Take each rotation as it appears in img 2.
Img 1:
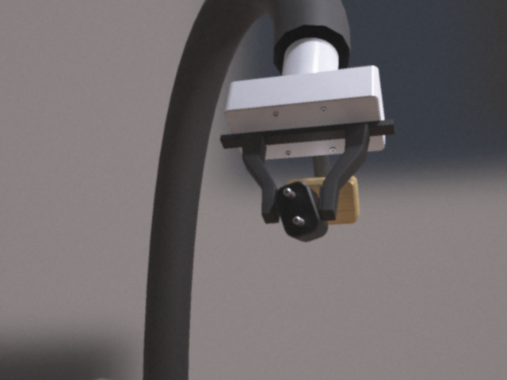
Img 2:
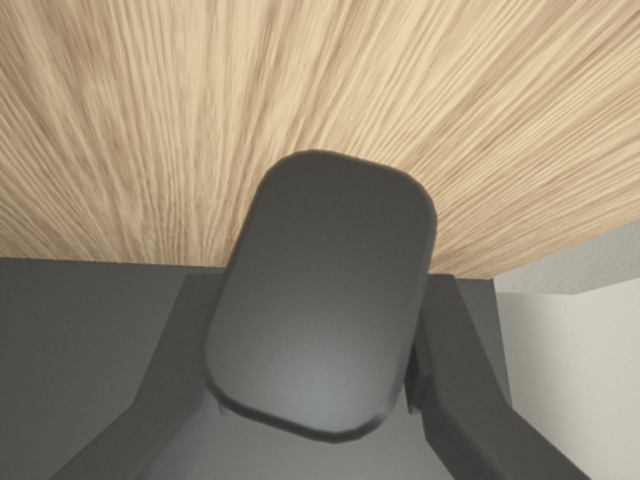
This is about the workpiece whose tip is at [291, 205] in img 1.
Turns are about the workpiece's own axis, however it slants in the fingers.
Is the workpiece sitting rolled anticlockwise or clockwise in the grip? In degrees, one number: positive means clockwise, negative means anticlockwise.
16.9
